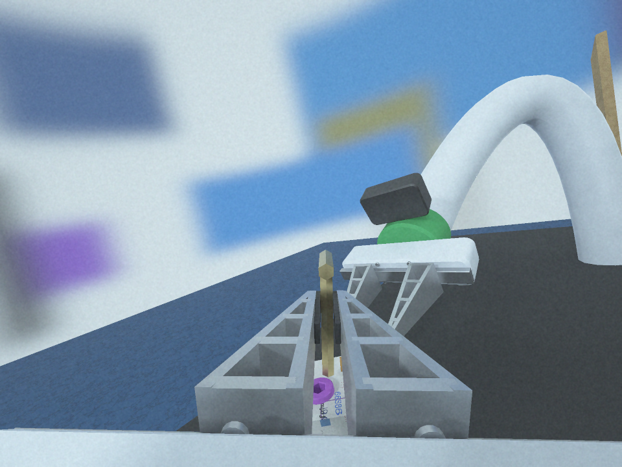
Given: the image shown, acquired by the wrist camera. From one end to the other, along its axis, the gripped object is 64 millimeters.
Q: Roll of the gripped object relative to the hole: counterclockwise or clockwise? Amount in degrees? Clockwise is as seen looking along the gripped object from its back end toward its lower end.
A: 0 degrees
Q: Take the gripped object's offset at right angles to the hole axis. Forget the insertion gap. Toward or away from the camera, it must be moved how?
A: Toward the camera
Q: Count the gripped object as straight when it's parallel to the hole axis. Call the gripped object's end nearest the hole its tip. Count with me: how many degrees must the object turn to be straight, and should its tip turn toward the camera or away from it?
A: 5 degrees, toward the camera.
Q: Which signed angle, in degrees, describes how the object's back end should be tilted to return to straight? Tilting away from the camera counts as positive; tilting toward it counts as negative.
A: +5°
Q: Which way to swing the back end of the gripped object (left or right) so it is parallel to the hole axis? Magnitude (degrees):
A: Left, 11 degrees
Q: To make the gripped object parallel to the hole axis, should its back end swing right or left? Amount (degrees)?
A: Left, 11 degrees
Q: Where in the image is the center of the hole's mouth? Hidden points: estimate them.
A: (318, 387)
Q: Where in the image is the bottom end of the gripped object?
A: (328, 373)
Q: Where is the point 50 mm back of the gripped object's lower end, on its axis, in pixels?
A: (326, 280)
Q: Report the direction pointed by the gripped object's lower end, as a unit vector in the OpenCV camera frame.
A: [0.03, 0.99, 0.16]
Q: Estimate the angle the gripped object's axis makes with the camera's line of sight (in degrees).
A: 52 degrees
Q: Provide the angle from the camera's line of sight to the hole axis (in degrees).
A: 54 degrees
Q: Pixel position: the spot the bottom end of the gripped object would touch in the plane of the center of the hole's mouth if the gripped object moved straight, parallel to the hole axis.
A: (329, 377)
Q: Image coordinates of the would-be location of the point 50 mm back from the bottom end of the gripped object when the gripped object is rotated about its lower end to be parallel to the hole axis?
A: (305, 280)
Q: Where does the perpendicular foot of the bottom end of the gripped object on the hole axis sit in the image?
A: (317, 382)
